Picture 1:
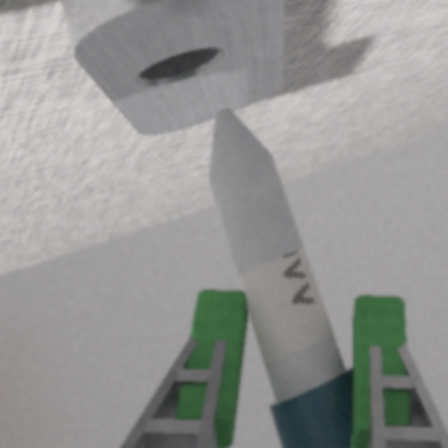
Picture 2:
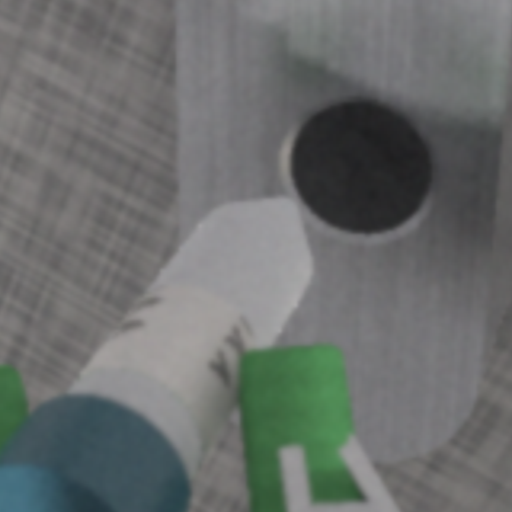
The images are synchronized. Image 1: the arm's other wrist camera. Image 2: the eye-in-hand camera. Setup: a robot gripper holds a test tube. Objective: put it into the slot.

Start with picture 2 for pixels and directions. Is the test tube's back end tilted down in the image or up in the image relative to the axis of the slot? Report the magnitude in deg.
down, 2°
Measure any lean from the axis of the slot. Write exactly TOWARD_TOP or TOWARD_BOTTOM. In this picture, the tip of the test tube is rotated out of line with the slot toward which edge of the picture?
TOWARD_TOP
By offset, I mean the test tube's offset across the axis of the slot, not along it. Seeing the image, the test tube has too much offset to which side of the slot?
The left
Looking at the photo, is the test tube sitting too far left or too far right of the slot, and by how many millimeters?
Too far left, 4.3 mm
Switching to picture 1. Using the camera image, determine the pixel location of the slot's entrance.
(181, 67)
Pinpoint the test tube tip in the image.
(222, 111)
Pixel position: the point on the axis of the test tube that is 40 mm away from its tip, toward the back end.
(307, 374)
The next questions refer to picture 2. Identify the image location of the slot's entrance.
(357, 172)
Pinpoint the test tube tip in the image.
(284, 210)
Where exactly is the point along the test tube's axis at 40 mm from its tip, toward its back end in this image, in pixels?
(112, 459)
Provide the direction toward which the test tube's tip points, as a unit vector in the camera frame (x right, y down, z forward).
[0.44, -0.45, 0.78]
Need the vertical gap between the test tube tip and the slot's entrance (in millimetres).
9.5 mm
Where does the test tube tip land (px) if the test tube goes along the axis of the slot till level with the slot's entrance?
(311, 171)
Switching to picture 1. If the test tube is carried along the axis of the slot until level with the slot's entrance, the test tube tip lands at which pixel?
(206, 58)
